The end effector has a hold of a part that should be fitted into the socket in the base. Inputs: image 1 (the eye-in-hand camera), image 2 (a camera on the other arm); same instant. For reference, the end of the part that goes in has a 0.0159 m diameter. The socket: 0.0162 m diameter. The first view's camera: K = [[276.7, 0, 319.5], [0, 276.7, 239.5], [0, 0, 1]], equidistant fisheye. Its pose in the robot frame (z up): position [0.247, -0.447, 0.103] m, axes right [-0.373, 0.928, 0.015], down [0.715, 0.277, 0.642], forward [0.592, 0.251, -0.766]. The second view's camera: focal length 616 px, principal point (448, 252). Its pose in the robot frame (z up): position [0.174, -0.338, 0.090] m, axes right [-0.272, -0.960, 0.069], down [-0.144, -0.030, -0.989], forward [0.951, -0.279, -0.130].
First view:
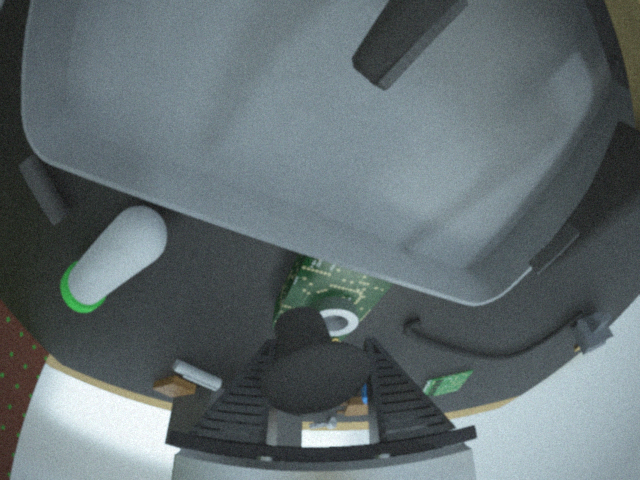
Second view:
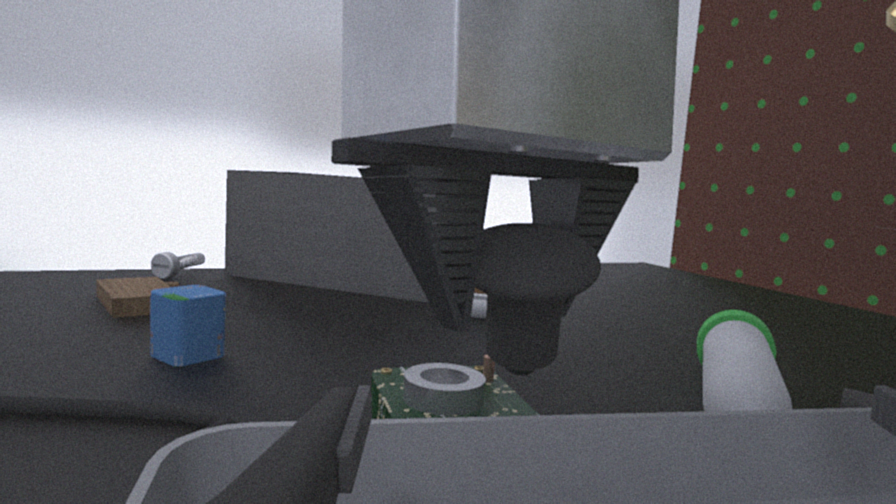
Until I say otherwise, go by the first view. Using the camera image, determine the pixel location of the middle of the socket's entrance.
(333, 323)

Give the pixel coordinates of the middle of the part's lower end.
(296, 316)

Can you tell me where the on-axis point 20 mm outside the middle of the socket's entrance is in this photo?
(335, 357)

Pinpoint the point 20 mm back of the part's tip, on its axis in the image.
(305, 346)

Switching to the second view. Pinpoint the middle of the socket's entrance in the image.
(444, 376)

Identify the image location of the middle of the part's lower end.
(519, 366)

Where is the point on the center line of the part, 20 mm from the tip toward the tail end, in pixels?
(523, 313)

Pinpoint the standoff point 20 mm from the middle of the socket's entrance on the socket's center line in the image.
(449, 315)

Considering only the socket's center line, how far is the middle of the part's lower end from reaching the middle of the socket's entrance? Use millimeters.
5.3 mm

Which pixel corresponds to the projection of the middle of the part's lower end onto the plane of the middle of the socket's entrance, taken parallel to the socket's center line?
(518, 382)

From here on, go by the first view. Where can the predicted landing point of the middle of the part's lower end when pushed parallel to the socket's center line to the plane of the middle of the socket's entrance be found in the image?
(296, 306)

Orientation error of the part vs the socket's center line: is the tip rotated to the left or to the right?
Left

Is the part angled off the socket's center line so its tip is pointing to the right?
No

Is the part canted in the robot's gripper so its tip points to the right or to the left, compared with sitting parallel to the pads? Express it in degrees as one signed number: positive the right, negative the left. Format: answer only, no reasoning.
-15

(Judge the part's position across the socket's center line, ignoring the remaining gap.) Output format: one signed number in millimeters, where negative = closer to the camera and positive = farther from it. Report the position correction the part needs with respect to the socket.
15.3

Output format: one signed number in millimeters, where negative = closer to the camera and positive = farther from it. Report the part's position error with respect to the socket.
-15.3

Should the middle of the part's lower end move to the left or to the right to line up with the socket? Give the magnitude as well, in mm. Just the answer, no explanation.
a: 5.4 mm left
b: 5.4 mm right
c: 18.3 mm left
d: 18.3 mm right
d

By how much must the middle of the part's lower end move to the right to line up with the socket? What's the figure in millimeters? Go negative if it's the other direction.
18.3

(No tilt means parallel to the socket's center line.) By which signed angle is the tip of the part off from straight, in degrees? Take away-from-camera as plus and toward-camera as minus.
+13°
